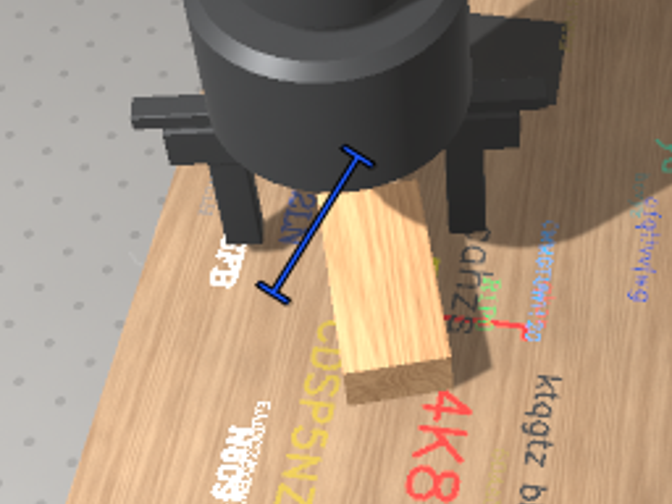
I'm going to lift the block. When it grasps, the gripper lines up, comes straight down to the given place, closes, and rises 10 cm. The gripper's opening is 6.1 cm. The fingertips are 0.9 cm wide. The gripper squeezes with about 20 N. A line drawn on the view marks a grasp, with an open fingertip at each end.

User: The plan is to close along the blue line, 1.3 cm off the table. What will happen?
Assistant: It slips out as the fingers close.
